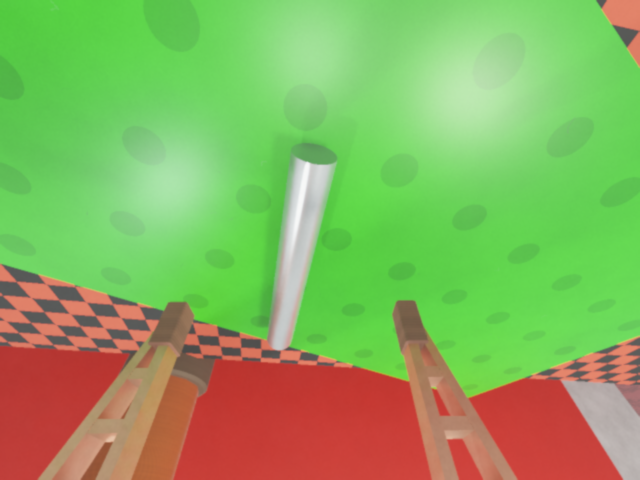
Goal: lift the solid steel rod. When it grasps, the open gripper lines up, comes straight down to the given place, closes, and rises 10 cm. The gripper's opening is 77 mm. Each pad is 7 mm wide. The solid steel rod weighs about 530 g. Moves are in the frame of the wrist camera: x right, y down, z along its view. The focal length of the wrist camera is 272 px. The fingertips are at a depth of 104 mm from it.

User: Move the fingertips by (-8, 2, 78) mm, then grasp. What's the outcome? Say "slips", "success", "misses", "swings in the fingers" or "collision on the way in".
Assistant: slips
